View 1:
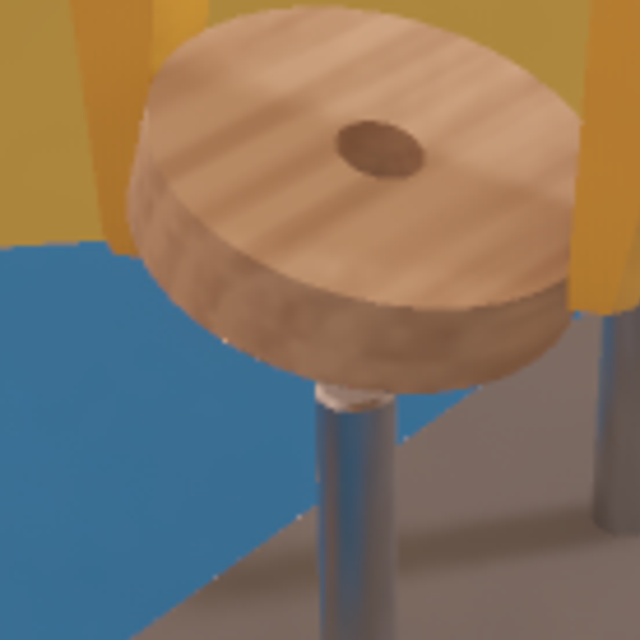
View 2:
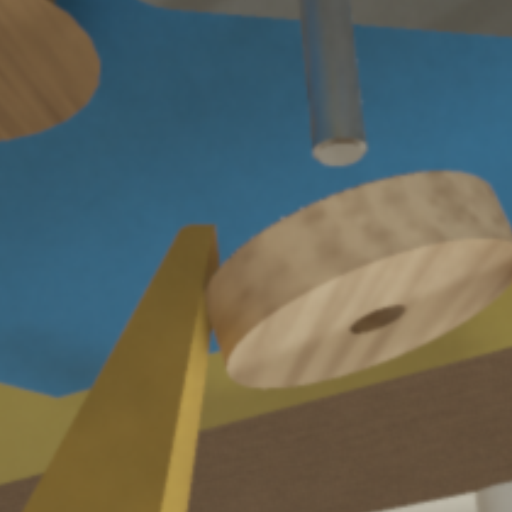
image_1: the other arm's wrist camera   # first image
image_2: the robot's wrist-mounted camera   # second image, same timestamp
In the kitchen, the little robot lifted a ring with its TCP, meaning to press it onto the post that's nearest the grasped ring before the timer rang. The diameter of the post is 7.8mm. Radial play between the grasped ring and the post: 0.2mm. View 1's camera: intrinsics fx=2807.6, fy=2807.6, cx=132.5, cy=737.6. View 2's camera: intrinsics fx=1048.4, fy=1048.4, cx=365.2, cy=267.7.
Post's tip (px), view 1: (355, 383)
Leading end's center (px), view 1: (355, 237)
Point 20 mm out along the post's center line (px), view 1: (352, 197)
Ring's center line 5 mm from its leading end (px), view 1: (367, 194)
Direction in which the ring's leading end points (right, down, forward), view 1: [-0.16, 0.65, 0.74]
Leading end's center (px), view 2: (351, 255)
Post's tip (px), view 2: (340, 154)
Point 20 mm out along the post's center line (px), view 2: (353, 283)
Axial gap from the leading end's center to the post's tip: 15.8 mm
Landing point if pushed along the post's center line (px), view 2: (341, 154)
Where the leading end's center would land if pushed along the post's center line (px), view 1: (357, 382)
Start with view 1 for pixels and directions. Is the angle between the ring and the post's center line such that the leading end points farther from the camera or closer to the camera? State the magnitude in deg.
Farther, 7.3 deg
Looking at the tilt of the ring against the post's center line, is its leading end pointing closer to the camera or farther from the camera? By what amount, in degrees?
Farther, 7.3 deg
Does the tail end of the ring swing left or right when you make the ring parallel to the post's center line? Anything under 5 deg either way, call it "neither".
Left
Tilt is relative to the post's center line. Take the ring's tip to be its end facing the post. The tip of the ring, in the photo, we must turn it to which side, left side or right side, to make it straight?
right
